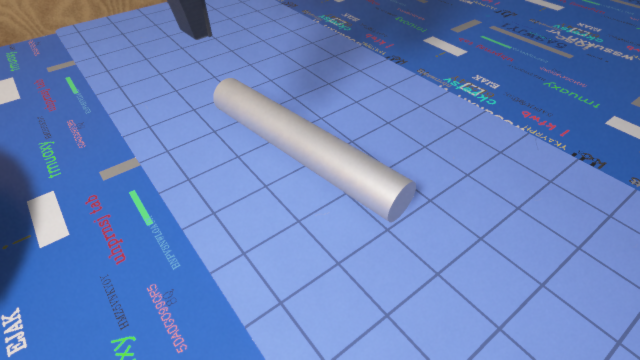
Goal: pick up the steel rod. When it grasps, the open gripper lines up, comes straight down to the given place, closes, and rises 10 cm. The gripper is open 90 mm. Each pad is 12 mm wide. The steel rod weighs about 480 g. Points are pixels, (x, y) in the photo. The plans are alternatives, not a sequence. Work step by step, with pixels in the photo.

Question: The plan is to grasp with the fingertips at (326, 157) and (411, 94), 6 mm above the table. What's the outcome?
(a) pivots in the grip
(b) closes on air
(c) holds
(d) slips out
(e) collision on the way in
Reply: Way in: a finger hits the steel rod at (315, 133).
Answer: e

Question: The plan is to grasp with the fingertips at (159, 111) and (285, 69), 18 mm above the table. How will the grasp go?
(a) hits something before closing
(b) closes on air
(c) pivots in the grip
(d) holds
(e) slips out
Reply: Way in: clear.
The fingers overlap it by 5 mm from their tips.
They meet a corner or a slope.
That's too steep for friction to hold.
Answer: e

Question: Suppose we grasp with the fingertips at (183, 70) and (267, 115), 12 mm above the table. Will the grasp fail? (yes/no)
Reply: Way in: a finger hits the steel rod at (262, 102).
Answer: yes

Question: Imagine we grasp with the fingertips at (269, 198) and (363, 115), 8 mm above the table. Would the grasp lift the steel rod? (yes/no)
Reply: Way in: clear.
The fingers overlap it by 15 mm from their tips.
Width at the pads: 24 mm
Once gripped, the pads press on it about 5° from head-on.
Weight: about 480 g
Center of mass: (301, 139), 14 mm horizontally from the middle of where it's gripped
The pads can hold that.
Answer: yes

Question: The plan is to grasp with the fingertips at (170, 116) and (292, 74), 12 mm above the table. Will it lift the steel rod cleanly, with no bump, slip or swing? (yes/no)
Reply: Way in: clear.
The fingers overlap it by 11 mm from their tips.
Width at the pads: 24 mm
Once gripped, the pads press on it about 10° from head-on.
Weight: about 480 g
Center of mass: (301, 139), 69 mm horizontally from the middle of where it's gripped
That's more twist than the pads can resist.
Answer: no

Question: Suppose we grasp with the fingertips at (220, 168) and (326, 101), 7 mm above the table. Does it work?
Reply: Way in: clear.
The fingers overlap it by 17 mm from their tips.
Width at the pads: 23 mm
Once gripped, the pads press on it head-on.
Weight: about 480 g
Center of mass: (301, 139), 21 mm horizontally from the middle of where it's gripped
The pads can hold that.
Answer: Yes

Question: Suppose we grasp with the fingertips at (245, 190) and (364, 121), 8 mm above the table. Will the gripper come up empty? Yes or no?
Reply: Way in: clear.
The fingers overlap it by 16 mm from their tips.
Width at the pads: 24 mm
Once gripped, the pads press on it head-on.
Weight: about 480 g
Center of mass: (301, 139), 9 mm horizontally from the middle of where it's gripped
The pads can hold that.
Answer: No
